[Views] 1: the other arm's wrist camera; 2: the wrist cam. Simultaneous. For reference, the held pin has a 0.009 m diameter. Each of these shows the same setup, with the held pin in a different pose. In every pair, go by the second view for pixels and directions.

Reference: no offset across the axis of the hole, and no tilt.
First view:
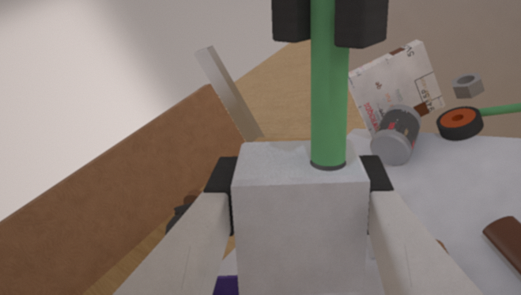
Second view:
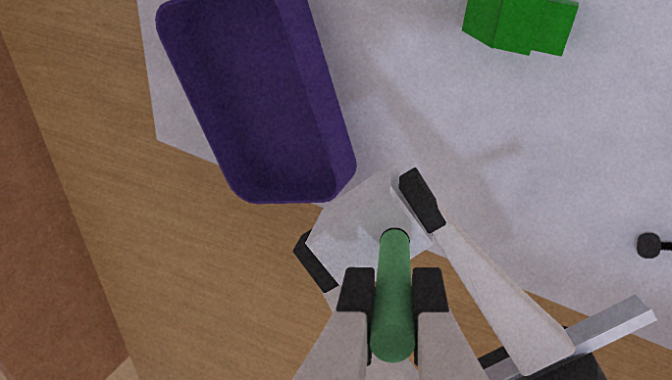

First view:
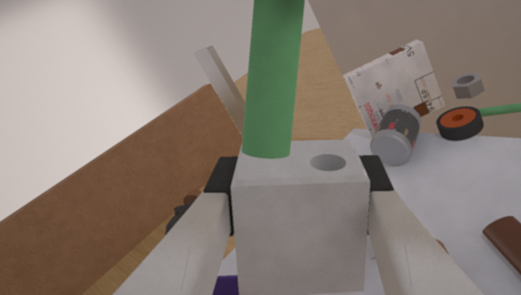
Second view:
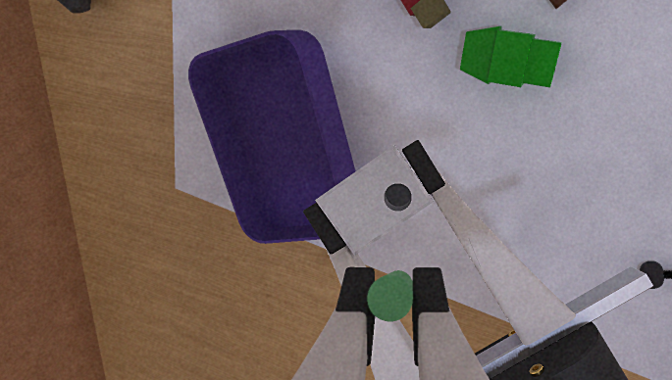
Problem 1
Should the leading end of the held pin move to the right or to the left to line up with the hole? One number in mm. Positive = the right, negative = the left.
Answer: -0.5

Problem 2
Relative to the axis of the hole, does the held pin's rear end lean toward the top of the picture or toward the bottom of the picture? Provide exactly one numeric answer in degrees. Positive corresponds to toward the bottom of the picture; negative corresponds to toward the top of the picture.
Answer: -13

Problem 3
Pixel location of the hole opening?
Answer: (397, 197)
